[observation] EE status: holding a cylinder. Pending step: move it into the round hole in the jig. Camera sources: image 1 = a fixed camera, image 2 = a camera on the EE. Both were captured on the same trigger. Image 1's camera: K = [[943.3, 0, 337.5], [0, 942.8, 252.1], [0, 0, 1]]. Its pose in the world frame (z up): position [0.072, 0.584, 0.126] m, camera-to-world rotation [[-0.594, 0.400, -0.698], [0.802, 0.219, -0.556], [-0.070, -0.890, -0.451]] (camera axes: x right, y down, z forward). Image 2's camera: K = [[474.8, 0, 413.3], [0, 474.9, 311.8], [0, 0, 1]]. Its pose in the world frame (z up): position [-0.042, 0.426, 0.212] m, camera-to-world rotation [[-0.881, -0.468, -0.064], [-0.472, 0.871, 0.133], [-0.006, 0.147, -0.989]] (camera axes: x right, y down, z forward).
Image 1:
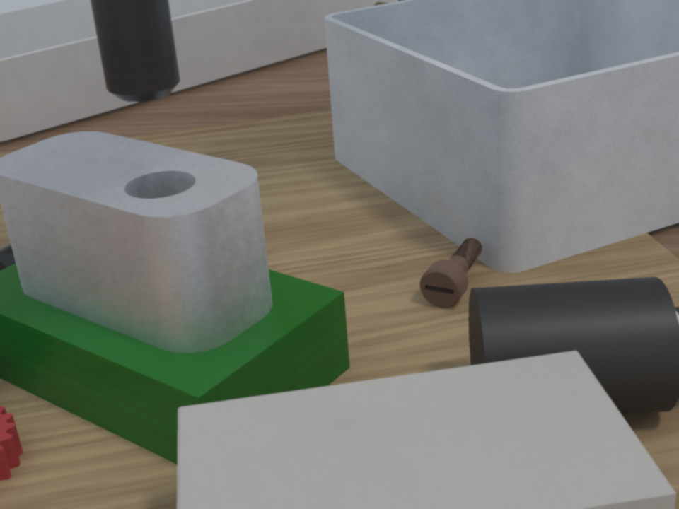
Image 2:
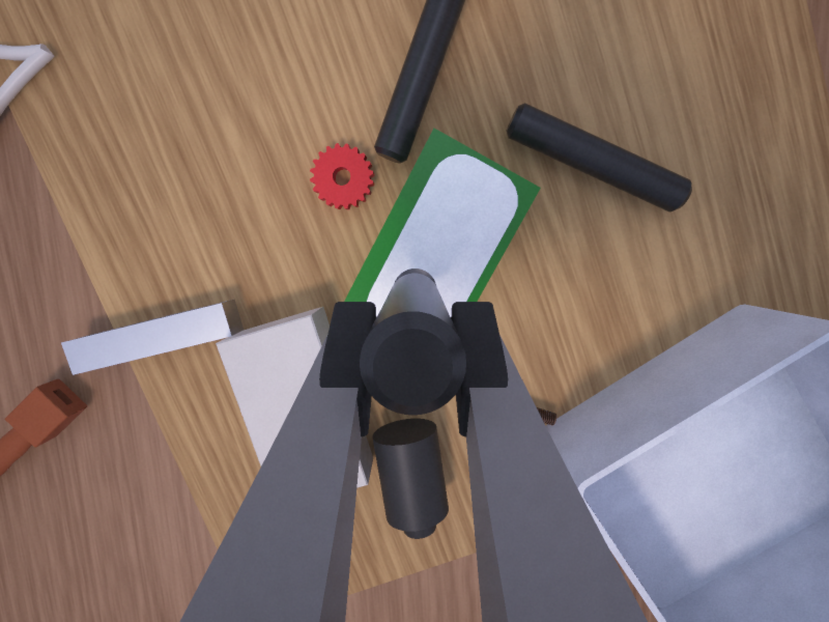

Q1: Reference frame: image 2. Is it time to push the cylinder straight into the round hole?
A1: Yes. It's lined up and straight, so slide it straight in.
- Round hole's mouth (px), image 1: [160, 184]
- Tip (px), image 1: [145, 93]
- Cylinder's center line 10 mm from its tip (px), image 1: [136, 44]
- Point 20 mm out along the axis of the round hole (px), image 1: [144, 92]
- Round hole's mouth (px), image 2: [415, 290]
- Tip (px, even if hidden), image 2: [414, 297]
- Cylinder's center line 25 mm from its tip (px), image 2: [414, 309]
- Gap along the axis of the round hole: 20 mm
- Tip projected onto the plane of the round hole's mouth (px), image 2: [414, 290]
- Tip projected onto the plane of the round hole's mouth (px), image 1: [160, 184]
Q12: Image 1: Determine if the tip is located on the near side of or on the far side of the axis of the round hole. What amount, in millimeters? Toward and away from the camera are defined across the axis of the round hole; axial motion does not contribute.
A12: 0 mm
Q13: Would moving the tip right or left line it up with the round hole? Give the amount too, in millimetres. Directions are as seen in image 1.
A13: 0 mm
